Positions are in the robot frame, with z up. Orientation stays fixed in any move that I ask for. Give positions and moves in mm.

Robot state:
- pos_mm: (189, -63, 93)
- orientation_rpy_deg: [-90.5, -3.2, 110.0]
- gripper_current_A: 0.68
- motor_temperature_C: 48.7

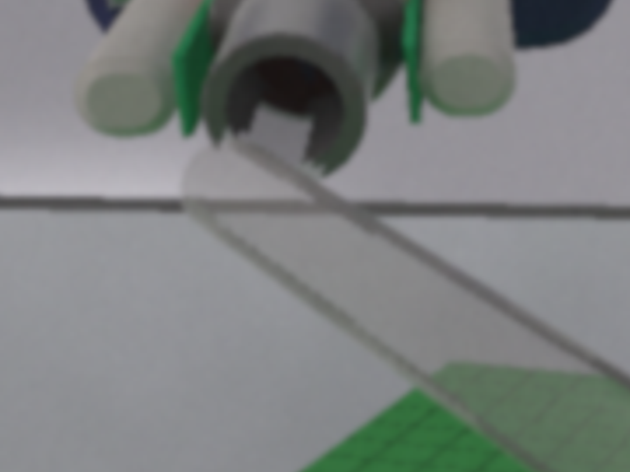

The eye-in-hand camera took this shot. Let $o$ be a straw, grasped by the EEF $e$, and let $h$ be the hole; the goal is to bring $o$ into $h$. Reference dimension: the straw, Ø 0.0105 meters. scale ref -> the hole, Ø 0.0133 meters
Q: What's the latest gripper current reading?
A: 0.68 A
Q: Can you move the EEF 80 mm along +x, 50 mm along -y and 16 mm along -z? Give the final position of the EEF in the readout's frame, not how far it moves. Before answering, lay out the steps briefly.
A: Now at (189, -63, 93)
Move by (80, -50, -16)
x: 189 + 80 = 269
y: -63 - 50 = -113
z: 93 - 16 = 77
Answer: (269, -113, 77)
